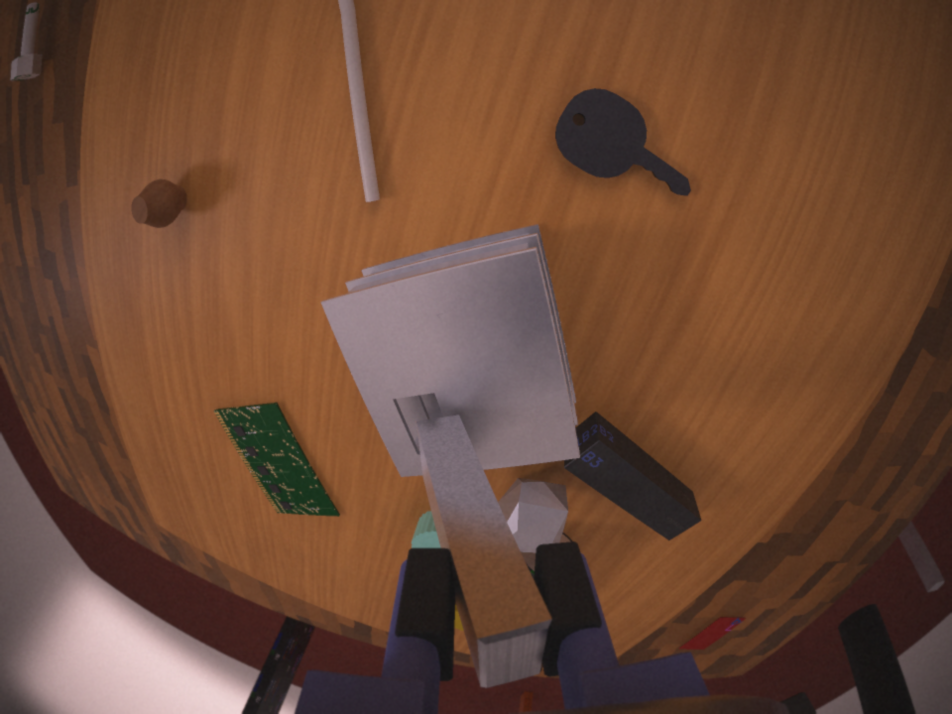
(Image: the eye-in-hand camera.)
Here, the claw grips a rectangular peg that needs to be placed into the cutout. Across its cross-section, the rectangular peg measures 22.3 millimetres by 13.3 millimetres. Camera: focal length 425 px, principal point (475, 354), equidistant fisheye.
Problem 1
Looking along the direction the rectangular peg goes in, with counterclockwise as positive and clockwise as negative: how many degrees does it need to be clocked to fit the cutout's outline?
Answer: 14.2°
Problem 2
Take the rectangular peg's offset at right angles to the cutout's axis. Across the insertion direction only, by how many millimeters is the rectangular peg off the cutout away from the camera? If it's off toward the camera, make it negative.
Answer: +1.9 mm
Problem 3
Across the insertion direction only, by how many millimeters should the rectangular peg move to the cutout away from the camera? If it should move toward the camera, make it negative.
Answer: -1.9 mm
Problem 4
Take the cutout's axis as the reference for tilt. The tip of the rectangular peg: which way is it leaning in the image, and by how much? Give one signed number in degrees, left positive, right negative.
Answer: 19.5°
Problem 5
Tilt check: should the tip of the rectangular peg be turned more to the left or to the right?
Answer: right
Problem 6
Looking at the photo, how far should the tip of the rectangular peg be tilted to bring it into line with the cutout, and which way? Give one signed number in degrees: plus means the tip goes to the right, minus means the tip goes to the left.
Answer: 19.5°
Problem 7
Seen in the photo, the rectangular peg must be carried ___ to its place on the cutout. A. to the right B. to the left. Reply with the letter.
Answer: B
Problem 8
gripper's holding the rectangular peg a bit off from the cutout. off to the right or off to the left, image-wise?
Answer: to the right
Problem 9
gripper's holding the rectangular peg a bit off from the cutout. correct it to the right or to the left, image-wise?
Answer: to the left
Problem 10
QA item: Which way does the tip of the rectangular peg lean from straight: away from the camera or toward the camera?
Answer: The tip leans 13.8° away from the camera.
